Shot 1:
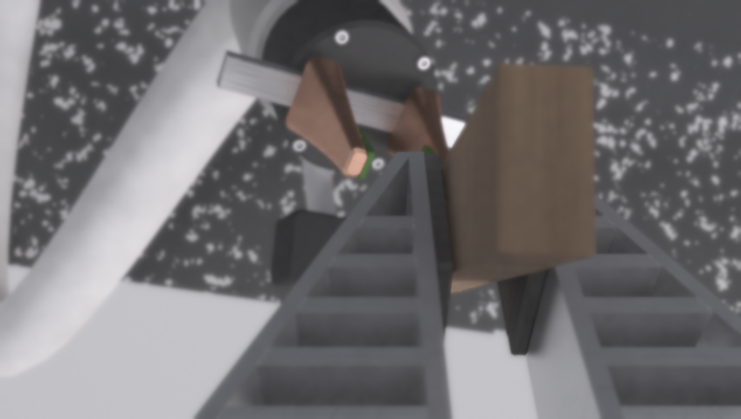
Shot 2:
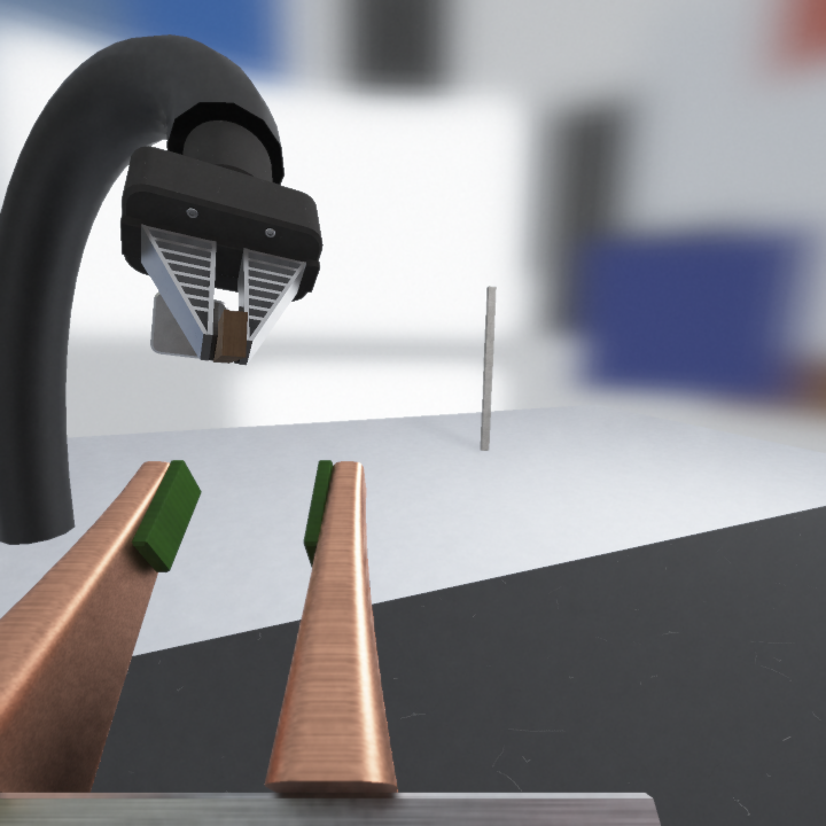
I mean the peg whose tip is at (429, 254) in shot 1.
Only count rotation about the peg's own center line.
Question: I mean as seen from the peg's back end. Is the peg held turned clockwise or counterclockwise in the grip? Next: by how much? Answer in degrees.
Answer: Clockwise, 2°

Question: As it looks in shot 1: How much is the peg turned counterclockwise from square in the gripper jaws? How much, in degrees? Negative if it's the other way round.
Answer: -2

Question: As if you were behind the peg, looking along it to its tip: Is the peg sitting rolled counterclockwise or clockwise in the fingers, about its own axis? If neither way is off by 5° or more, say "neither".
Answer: neither

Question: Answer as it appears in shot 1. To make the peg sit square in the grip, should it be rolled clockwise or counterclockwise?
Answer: Counterclockwise

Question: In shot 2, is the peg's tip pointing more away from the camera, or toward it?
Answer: Toward
